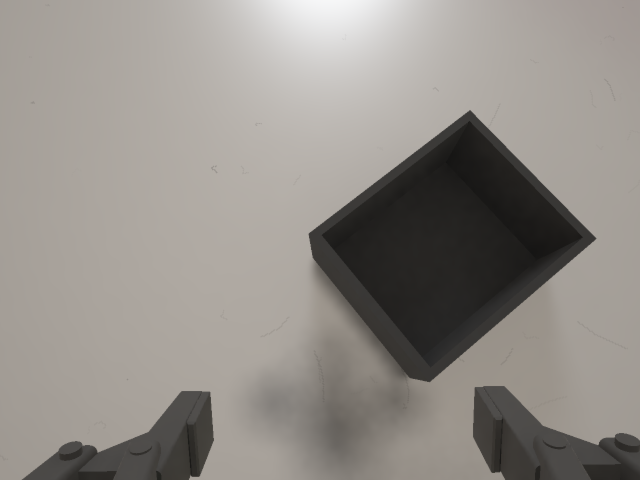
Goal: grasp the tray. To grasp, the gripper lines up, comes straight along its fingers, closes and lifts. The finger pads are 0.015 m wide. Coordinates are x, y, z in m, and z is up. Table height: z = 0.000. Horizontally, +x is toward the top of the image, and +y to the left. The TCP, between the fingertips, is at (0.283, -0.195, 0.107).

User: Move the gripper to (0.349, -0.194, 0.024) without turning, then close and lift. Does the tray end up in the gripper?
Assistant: Yes.

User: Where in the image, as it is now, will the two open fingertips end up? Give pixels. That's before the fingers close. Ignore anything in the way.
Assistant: (260, 251) and (409, 248)

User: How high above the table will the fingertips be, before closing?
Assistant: 0.024 m

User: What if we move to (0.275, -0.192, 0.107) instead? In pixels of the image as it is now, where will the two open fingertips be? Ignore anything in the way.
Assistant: (200, 448) and (465, 444)

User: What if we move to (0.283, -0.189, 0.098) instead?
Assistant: (201, 412) and (443, 408)

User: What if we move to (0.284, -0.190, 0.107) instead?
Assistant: (196, 411) and (456, 407)

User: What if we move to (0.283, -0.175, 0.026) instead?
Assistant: (211, 395) and (373, 392)

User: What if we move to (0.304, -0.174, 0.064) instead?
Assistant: (188, 344) and (379, 341)

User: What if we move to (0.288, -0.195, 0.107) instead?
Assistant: (213, 395) and (471, 391)

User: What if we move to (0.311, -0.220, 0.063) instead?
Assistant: (309, 326) and (499, 323)
